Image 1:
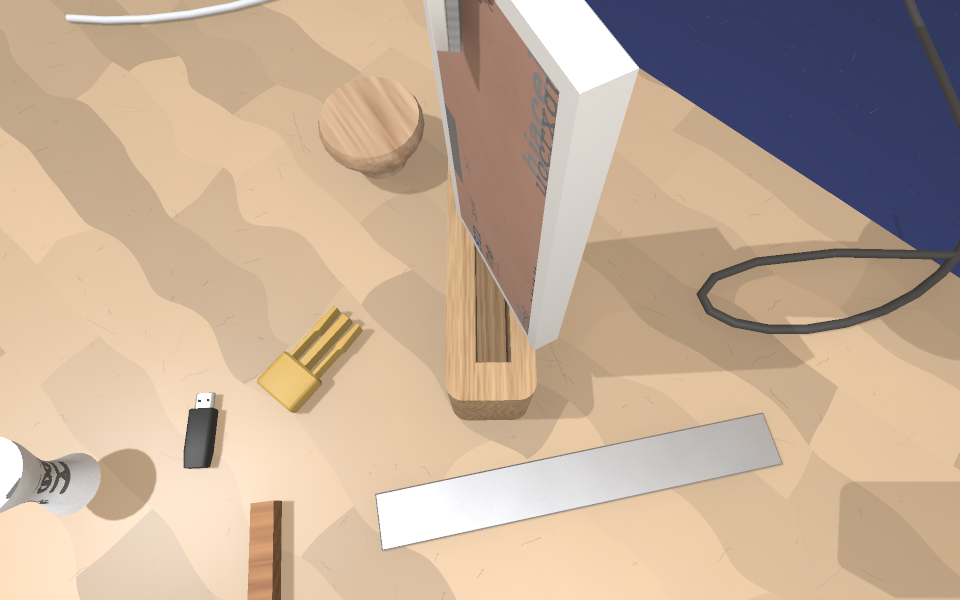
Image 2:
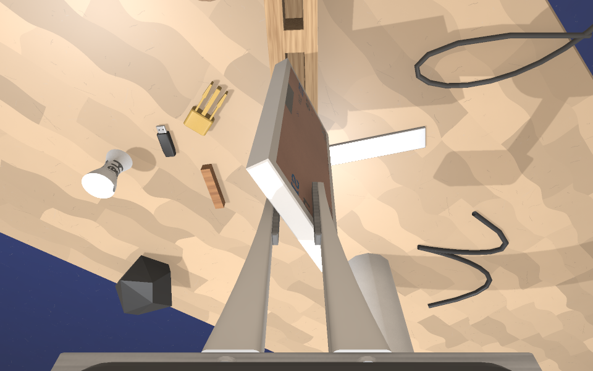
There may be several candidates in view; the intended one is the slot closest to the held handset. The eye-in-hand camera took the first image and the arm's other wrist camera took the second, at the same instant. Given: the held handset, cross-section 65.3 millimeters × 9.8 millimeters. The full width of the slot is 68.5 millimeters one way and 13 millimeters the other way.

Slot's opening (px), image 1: (491, 276)
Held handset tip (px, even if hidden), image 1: (504, 273)
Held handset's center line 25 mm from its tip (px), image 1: (504, 243)
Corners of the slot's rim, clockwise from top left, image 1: (474, 201), (506, 200), (511, 361), (475, 362)
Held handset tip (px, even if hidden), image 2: (303, 101)
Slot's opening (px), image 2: (296, 101)
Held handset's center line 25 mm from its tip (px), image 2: (302, 115)
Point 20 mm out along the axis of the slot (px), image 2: (296, 112)
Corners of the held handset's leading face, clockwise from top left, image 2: (276, 64), (287, 58), (327, 134), (317, 138)
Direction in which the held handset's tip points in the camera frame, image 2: [0.03, -0.59, 0.81]
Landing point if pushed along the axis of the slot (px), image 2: (303, 100)
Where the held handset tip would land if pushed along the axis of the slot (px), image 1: (504, 275)
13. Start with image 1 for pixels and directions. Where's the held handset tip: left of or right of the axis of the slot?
Right
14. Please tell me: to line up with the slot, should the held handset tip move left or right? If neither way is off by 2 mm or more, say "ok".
Left
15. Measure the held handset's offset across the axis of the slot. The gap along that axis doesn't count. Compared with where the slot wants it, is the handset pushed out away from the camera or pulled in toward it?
Pushed out
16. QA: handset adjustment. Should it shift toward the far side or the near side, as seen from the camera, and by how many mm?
Near side, 0.7 mm
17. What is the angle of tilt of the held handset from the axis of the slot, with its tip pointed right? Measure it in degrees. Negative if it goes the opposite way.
+2
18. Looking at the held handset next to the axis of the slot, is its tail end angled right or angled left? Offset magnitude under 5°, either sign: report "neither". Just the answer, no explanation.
neither
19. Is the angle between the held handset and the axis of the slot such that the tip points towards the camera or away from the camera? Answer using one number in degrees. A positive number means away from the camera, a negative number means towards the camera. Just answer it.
0
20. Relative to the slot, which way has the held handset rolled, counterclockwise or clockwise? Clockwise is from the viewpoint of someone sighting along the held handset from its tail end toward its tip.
Counterclockwise
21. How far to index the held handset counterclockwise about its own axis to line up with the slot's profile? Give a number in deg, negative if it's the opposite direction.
-26
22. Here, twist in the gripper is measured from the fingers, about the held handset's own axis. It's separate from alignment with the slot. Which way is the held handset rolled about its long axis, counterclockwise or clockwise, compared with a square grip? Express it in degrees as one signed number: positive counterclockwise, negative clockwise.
+28
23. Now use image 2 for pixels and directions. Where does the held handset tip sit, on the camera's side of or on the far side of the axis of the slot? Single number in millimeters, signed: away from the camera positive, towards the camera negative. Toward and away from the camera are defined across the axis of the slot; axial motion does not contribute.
-0.4
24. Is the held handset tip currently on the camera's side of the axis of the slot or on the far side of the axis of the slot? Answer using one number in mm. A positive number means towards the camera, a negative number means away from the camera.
+0.4
